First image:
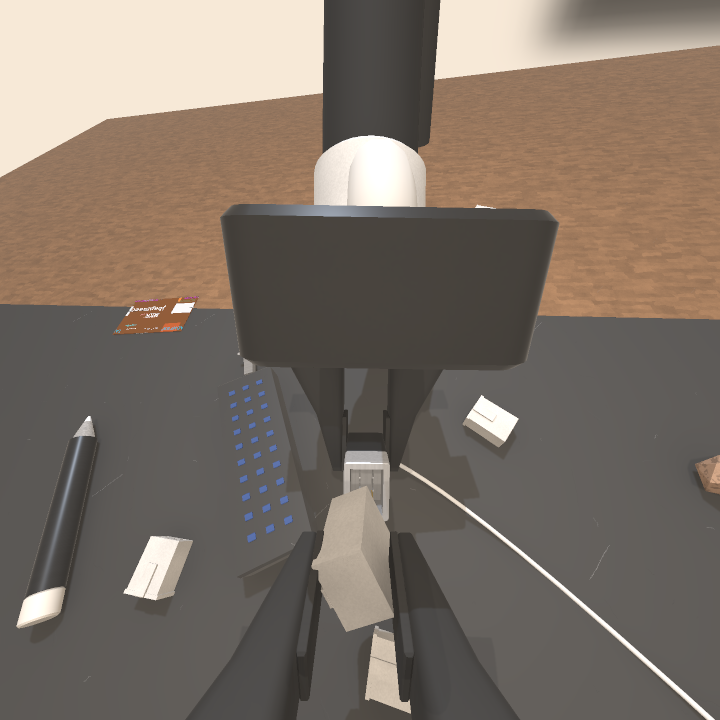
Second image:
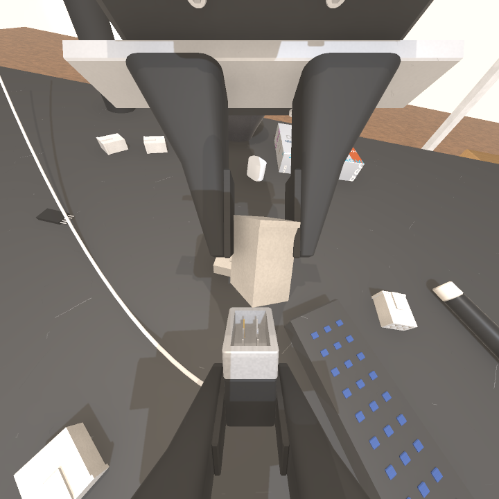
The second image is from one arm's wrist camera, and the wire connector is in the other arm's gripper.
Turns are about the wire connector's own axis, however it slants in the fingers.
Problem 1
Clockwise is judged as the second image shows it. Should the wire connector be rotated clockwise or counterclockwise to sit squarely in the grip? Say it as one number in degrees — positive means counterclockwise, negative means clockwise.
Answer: -26
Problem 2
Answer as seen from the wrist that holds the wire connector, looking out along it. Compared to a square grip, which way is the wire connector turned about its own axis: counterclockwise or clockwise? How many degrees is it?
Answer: 26° counterclockwise
